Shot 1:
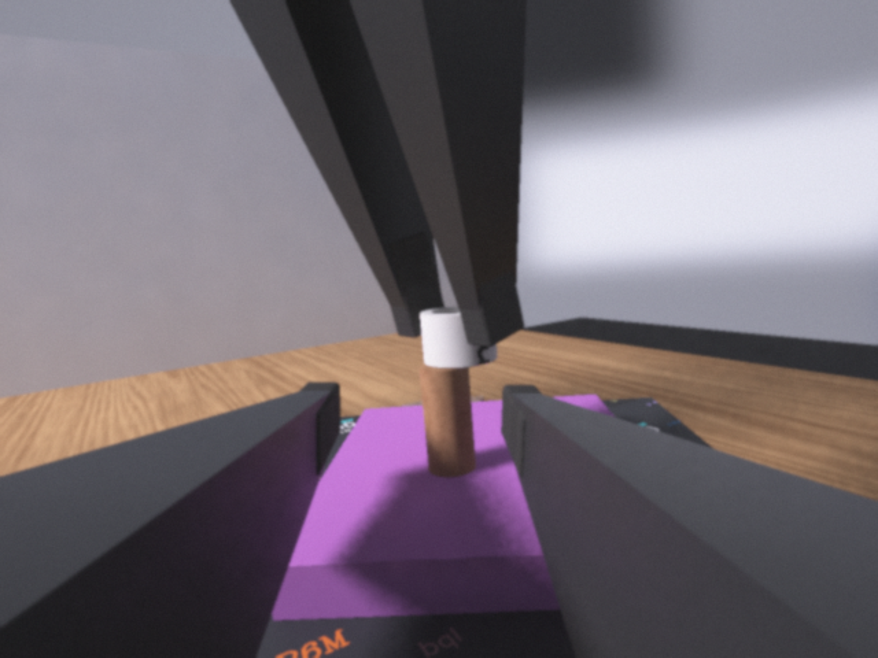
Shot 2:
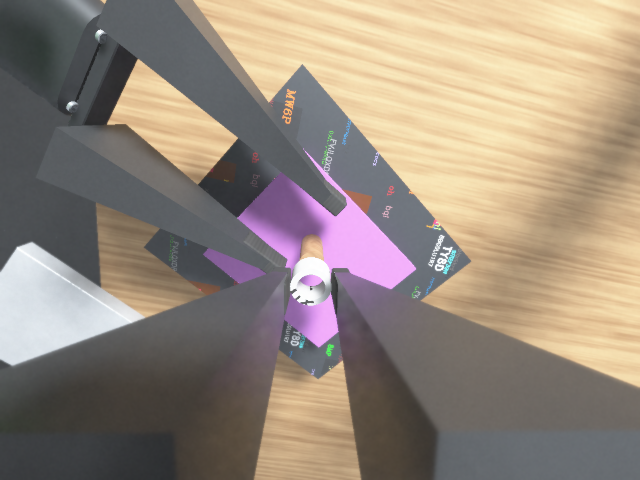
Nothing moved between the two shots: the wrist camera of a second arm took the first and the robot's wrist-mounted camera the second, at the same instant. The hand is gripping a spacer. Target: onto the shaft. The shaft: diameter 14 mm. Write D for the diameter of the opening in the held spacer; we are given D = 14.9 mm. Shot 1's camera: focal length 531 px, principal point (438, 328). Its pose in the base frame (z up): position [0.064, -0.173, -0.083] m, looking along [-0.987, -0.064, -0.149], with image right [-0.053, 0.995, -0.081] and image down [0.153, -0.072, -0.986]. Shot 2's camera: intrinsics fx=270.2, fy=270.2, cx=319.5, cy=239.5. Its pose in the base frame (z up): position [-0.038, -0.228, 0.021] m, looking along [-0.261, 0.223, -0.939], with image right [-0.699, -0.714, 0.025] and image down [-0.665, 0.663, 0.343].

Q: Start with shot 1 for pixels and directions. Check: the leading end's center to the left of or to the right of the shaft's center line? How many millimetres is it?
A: right, 5.0 mm

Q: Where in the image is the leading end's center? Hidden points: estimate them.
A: (460, 360)

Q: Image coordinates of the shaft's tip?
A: (443, 365)

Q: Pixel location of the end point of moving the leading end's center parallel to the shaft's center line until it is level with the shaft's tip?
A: (460, 360)

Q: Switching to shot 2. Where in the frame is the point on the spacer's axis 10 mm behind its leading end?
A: (311, 283)

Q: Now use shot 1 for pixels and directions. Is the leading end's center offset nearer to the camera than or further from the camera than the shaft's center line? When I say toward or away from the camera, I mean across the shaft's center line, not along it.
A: further

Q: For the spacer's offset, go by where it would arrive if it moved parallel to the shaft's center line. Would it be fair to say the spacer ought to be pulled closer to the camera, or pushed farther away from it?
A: pulled

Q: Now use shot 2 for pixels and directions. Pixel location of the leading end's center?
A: (311, 274)

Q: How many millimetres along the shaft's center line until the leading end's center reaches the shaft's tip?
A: 0.2 mm

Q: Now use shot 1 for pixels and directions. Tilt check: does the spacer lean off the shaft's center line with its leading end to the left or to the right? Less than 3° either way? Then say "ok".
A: ok

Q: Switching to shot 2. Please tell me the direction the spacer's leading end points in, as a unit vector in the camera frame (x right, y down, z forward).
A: [-0.02, -0.34, 0.94]

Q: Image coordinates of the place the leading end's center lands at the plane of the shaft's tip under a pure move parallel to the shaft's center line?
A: (311, 274)

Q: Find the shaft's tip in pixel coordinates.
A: (311, 263)

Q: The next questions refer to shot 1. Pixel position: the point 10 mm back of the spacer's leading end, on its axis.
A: (458, 326)
